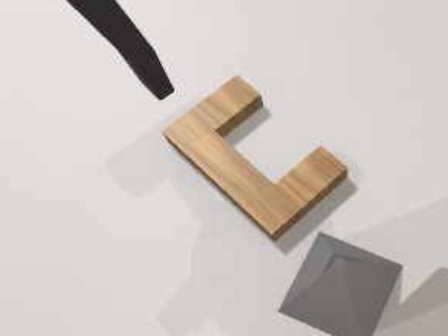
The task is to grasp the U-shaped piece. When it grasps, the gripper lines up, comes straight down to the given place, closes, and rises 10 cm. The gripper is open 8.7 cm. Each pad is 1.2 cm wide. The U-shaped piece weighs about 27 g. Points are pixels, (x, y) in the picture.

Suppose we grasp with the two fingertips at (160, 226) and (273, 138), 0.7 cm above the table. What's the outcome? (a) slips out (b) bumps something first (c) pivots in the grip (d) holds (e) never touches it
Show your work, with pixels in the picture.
Way in: clear.
The fingers overlap it by 0.4 cm from their tips.
Width at the pads: 2.3 cm
Once gripped, the pads press on it head-on.
Weight: about 27 g
Center of mass: (247, 160), 1.4 cm horizontally from the middle of where it's gripped
The pads can hold that.
Answer: d
